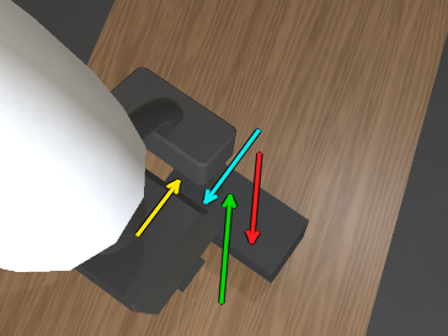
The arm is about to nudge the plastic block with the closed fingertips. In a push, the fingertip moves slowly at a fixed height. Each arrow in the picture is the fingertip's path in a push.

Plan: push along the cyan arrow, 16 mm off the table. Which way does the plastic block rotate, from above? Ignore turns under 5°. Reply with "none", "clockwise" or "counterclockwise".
counterclockwise
